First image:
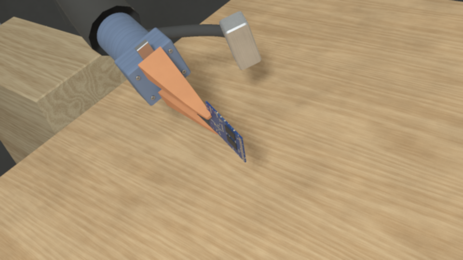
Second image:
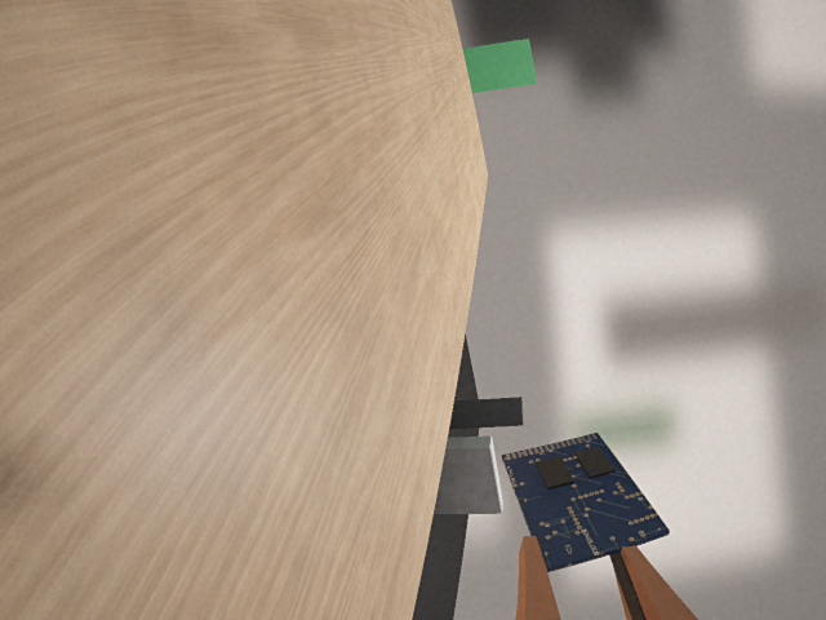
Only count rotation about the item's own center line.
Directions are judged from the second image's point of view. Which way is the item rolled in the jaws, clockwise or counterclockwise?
counterclockwise
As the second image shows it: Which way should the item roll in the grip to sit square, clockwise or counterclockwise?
clockwise
